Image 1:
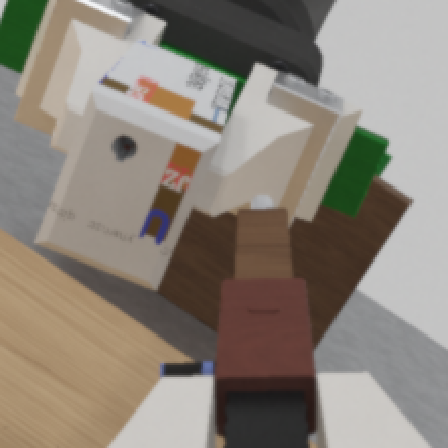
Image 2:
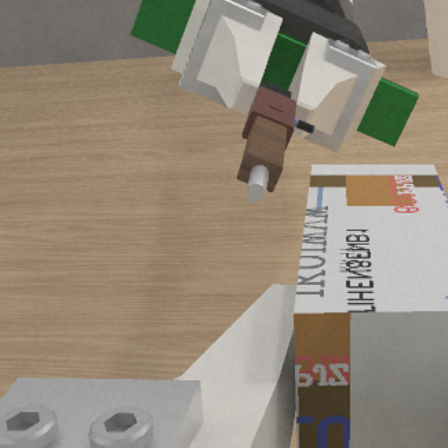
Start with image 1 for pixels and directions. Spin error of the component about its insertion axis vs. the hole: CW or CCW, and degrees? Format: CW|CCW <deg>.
CCW 24
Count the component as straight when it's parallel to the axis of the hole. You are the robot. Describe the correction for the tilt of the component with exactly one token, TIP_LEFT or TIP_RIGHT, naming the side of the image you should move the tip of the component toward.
TIP_RIGHT
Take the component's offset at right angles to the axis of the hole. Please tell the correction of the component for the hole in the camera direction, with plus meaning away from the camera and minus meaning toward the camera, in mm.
-1.8 mm
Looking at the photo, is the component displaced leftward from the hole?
No
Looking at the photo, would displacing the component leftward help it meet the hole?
Yes
